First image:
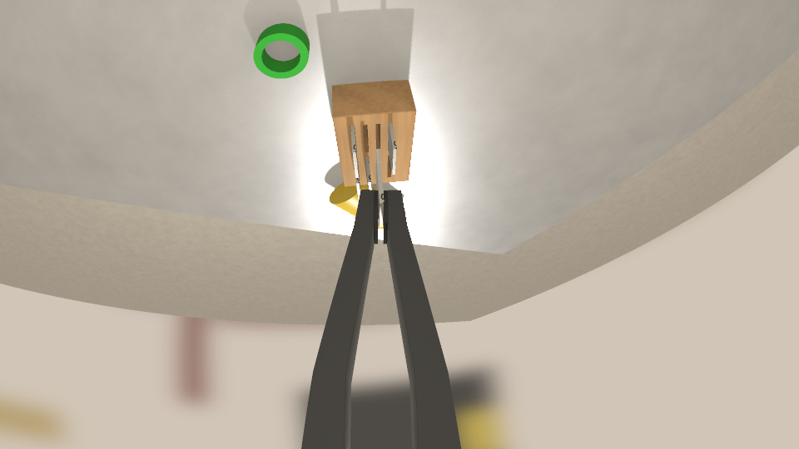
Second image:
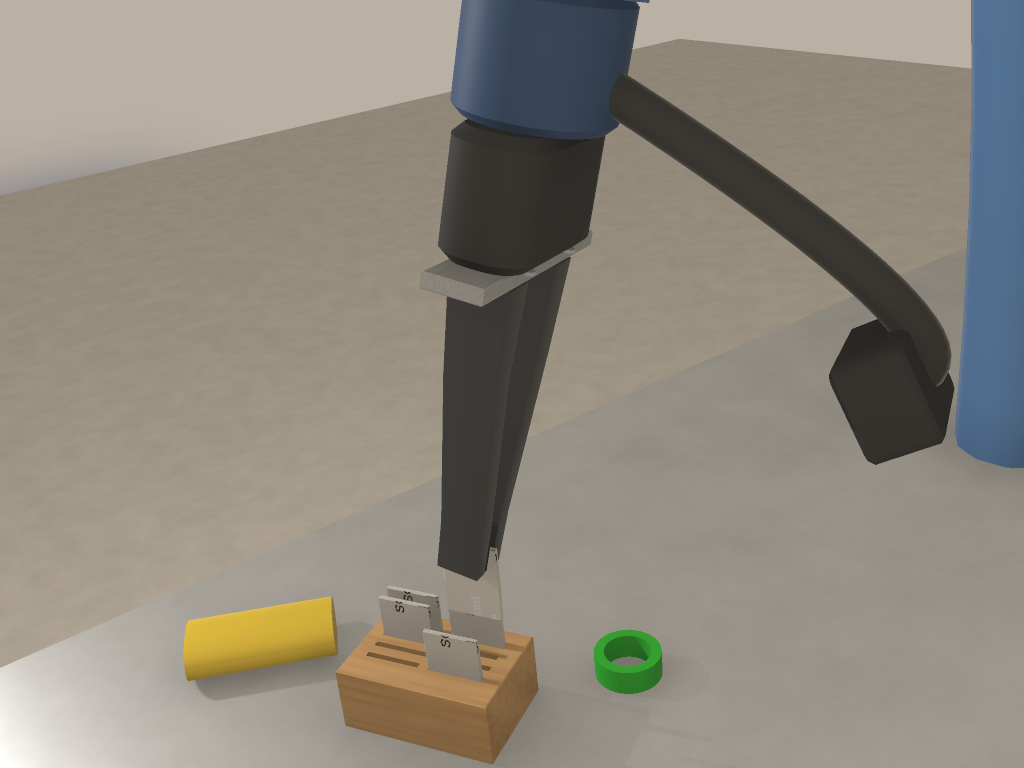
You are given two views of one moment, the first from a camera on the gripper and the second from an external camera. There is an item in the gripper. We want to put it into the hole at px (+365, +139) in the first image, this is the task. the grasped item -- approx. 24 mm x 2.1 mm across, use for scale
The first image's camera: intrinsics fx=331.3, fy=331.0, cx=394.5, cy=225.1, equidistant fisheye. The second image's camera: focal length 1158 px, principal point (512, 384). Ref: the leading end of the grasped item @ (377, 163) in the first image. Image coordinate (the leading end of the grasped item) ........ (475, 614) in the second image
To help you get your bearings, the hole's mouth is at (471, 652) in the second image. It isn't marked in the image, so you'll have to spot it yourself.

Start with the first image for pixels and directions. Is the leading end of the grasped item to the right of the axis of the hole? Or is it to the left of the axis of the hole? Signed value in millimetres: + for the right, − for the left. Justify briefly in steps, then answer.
Leading end at (377, 163), hole at (365, 139)
Gap along the axis ≈ 24.4 mm
Pushed straight in, it lands at (373, 130)
Its miss has a component of 8.8 px to the right
Scale that way ≈ 1.71 px/mm
Offset = 8.8 / 1.71 = 5.1 mm
Final answer: 5.1
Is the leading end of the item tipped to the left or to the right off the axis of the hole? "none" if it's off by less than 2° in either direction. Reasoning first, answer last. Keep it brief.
Leading end at (377, 163)
30 mm back along its center line: (381, 212)
If it were straight, that would be at (384, 211)
The difference has a component of 3.0 px to the left
At about 2.06 px/mm, that's 3.0 / 2.06 = 1.5 mm
Its back end leans asin(1.5 / 30) = 3° that way, so its leading end points to the right
Final answer: Right
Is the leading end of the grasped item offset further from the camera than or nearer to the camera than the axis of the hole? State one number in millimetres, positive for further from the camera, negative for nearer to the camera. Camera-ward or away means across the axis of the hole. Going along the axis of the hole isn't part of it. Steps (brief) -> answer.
The first image: leading end at (377, 163), hole at (365, 139)
The second image: leading end at (475, 614), hole at (471, 652)
Let g be the gap along the axis, d the offset away from the first image's camera, and s the offset to the right in the first image
s ≈ 5.1 mm
In the first image it looks 13.4 mm out along the axis: 0.74 g + 0.67 d - 0.01 s = 13.4
In the second image it looks 3.7 mm across the axis (right is positive): -0.88 d - 0.47 s = 3.7
Solving: g = 24.5 mm, d = -6.9 mm
Final answer: -6.9
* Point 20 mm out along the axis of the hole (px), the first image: (368, 165)
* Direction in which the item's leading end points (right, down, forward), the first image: [-0.08, -0.89, 0.44]
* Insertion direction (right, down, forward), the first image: [-0.13, -0.88, 0.45]
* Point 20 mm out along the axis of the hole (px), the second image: (466, 612)
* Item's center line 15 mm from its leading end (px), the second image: (472, 581)
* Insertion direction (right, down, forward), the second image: [0.09, 0.90, 0.43]
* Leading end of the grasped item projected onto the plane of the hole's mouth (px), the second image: (481, 662)
